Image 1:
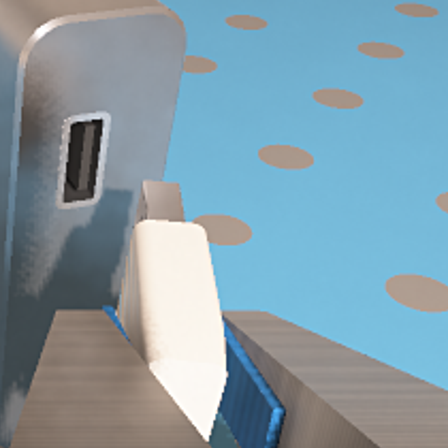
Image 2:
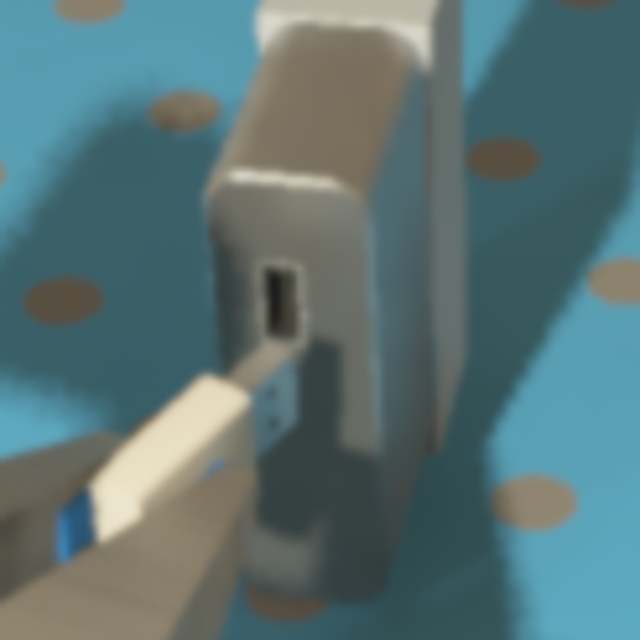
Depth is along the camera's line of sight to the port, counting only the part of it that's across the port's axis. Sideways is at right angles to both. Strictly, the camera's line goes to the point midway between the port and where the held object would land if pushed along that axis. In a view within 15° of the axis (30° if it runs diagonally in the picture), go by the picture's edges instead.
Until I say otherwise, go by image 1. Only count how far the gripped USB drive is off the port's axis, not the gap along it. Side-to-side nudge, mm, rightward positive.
-1.5 mm

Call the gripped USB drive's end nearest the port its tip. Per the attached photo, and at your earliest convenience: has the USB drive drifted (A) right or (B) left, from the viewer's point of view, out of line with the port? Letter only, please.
A

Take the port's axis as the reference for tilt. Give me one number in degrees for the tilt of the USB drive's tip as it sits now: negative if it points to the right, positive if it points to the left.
-18°

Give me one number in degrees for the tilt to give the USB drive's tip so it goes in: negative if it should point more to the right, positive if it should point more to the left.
+18°

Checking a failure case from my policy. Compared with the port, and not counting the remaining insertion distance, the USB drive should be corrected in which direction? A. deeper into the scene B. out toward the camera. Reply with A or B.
B
